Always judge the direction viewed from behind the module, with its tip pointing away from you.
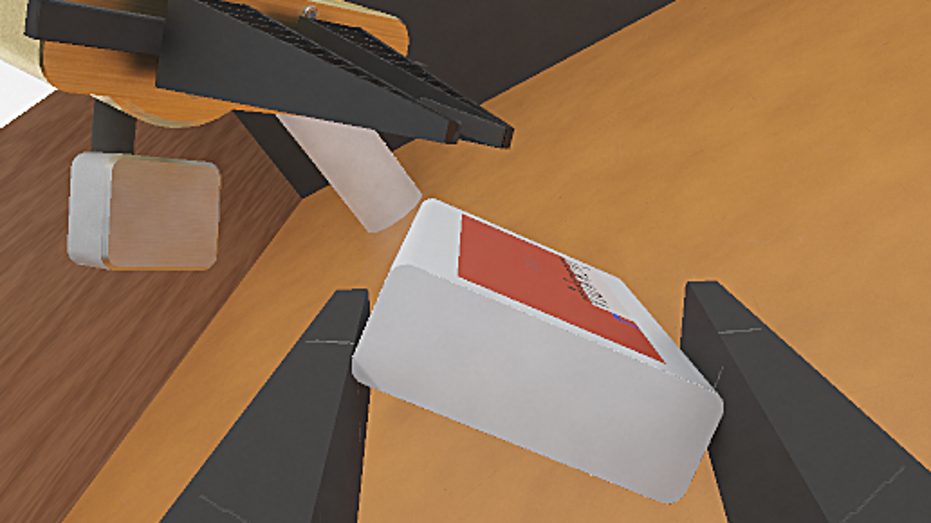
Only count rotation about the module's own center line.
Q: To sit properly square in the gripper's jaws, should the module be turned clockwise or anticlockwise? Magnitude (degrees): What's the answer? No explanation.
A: 25° anticlockwise
